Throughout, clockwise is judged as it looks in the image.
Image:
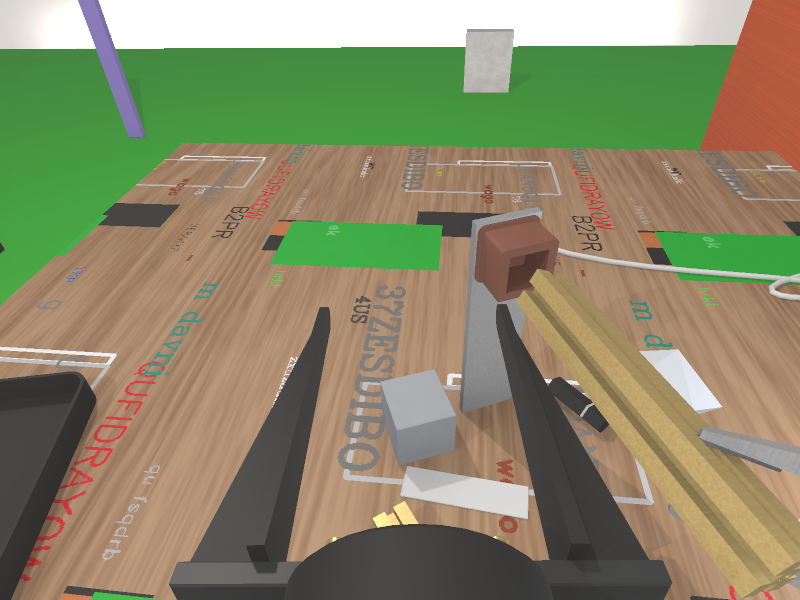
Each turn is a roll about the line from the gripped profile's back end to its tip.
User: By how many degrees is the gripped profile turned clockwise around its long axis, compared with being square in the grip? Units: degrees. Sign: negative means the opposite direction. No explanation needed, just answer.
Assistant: +3

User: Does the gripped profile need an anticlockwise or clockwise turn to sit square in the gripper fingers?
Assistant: Anticlockwise
